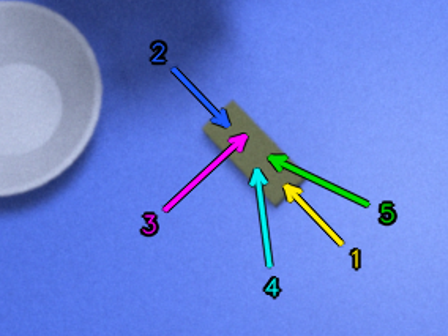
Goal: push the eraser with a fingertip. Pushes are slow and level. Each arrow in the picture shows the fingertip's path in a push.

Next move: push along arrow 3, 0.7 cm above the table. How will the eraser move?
It slides, and turns clockwise by about 40° (seen from above).
